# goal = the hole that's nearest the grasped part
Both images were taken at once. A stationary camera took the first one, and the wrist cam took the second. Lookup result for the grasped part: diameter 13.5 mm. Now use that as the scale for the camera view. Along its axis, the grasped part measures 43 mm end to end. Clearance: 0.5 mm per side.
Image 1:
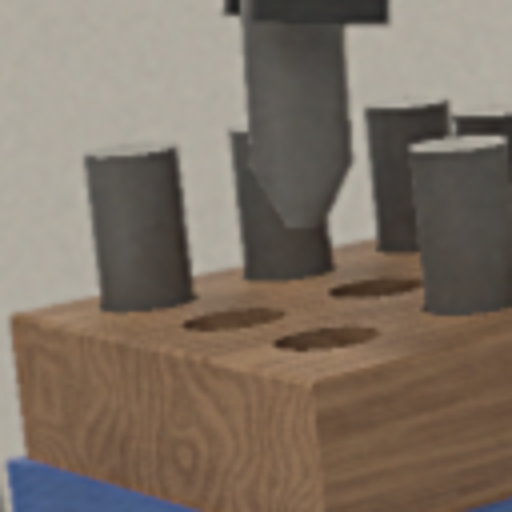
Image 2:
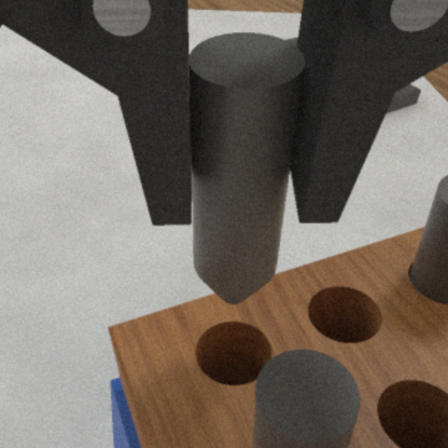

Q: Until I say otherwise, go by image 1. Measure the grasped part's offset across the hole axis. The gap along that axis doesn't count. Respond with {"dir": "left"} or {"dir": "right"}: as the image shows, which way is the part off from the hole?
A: {"dir": "left"}

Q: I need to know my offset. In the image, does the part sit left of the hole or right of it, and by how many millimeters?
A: Left of it, 1.2 mm

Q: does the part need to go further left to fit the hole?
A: no

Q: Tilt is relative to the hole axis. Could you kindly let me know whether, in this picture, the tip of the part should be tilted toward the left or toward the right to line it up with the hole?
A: The tip should be tilted toward the right.

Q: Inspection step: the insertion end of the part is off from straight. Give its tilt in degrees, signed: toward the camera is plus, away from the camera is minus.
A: 2°

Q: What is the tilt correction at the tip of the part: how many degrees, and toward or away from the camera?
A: 2° away from the camera

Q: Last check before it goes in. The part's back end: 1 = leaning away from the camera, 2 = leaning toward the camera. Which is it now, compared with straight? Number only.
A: 1
